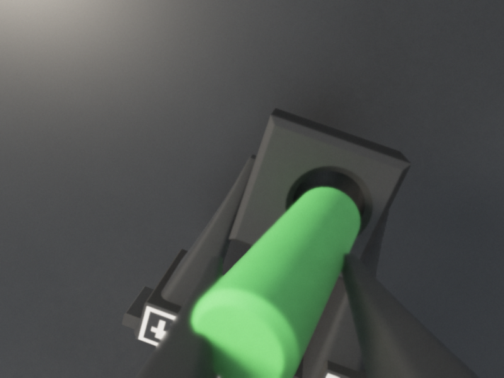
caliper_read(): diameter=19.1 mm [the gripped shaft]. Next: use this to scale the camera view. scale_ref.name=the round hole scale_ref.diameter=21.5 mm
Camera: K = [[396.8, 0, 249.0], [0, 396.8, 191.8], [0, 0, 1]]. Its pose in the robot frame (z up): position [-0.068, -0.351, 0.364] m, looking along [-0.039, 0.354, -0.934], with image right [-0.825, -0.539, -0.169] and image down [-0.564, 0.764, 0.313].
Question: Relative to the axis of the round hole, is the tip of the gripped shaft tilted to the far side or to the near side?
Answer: Far side

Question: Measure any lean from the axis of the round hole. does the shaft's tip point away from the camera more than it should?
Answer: yes

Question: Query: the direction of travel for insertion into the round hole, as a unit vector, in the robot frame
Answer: [0.02, 0.00, -1.00]

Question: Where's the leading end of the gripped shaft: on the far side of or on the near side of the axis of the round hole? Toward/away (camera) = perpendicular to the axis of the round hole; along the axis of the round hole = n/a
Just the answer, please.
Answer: Far side

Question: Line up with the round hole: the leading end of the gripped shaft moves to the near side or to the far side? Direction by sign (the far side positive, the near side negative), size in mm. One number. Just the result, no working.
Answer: -1.9

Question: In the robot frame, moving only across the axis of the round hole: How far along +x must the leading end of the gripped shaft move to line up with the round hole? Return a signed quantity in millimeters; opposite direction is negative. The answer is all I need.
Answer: 1.0

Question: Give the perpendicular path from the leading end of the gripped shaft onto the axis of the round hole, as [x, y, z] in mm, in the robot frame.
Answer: [1.0, -1.7, 0.0]

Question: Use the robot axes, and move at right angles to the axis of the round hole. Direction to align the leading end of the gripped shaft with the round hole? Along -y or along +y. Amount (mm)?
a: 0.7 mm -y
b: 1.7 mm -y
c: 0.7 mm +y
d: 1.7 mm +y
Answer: b
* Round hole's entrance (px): [328, 207]
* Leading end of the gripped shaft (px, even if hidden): [327, 216]
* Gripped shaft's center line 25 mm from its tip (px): [303, 252]
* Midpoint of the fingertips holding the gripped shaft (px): [281, 261]
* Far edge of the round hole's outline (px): [331, 240]
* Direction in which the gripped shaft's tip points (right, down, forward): [0.41, -0.29, 0.87]
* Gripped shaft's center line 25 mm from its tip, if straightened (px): [331, 257]
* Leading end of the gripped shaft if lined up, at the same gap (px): [328, 210]
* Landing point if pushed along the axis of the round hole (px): [327, 213]
